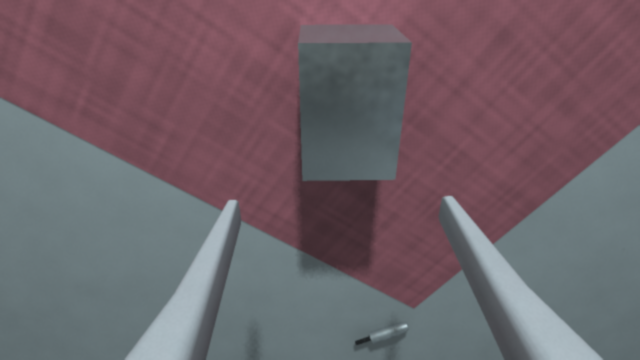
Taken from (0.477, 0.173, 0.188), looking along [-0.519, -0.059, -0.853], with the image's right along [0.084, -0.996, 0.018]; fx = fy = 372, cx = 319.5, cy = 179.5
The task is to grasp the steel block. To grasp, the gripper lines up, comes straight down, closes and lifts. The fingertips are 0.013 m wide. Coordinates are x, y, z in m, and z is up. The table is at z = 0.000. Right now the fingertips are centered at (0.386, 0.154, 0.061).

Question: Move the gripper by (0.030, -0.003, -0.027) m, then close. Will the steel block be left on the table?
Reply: No.

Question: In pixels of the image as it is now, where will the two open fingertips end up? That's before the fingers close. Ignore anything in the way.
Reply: (254, 120) and (445, 116)

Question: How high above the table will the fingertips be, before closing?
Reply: 0.034 m

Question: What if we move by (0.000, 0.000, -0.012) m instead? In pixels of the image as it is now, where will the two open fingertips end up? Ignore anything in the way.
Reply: (244, 195) and (432, 191)

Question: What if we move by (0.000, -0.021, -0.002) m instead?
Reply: (291, 210) and (486, 206)

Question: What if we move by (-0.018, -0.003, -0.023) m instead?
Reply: (254, 213) and (423, 210)
